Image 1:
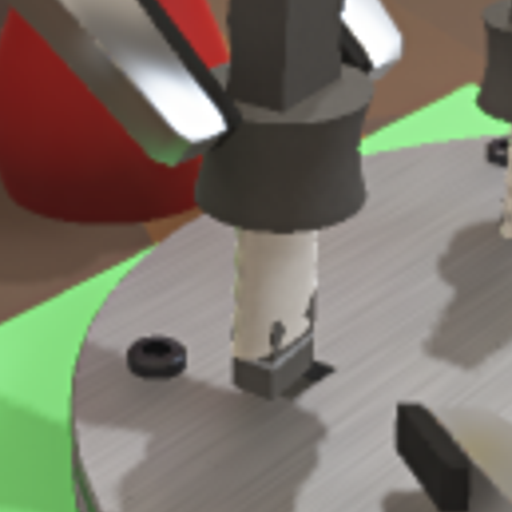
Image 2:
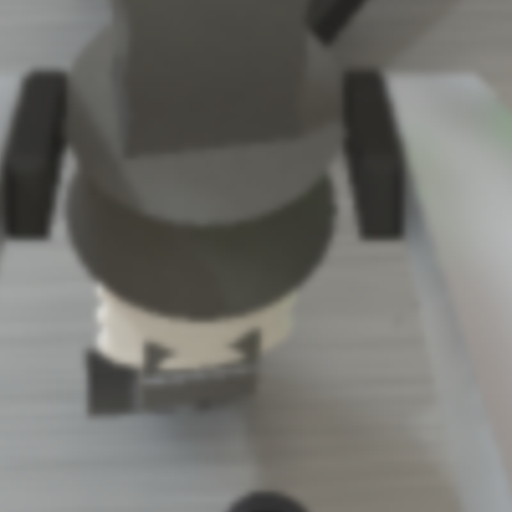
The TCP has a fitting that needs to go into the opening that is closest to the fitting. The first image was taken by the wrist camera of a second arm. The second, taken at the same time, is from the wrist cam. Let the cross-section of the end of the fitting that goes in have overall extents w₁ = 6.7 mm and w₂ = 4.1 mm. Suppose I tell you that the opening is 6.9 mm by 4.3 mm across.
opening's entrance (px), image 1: [294, 375]
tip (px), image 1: [272, 377]
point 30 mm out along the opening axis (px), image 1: [303, 56]
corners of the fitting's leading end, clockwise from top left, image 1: [231, 386], [272, 353], [311, 367], [271, 402]
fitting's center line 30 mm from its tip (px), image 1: [285, 58]
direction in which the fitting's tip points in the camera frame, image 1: [0.04, 0.88, 0.48]
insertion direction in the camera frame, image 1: [0.05, 0.90, 0.44]
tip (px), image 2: [194, 373]
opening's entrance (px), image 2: [146, 379]
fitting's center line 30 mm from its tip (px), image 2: [206, 77]
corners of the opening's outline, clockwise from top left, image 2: [87, 349], [202, 343], [206, 409], [88, 415]
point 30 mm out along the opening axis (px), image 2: [134, 106]
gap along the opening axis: 1.0 mm
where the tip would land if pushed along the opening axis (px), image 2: [194, 381]
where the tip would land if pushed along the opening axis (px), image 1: [271, 387]
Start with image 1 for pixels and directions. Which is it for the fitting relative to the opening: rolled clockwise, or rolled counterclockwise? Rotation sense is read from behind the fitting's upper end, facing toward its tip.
counterclockwise
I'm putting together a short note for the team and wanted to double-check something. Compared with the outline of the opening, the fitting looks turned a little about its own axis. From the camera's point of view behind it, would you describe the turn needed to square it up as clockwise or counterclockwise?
Clockwise
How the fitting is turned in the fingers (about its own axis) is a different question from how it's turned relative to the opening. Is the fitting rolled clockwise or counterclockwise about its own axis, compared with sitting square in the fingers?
counterclockwise
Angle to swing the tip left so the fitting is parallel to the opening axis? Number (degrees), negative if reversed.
-1
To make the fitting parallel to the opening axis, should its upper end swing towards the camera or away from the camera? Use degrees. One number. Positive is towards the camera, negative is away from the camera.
-2
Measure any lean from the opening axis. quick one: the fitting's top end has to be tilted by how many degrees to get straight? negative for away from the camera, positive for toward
-2°
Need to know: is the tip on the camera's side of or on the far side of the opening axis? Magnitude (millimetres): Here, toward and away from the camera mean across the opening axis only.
camera's side, 2.1 mm
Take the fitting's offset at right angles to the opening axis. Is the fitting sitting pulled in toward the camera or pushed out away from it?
Pulled in toward the camera, 2.1 mm.
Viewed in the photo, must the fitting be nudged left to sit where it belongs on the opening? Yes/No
No
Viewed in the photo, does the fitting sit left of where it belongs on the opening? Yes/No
Yes
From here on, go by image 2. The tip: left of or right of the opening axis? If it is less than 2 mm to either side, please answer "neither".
right
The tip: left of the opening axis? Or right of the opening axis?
right
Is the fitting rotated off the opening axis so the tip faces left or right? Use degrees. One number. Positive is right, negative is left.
-1
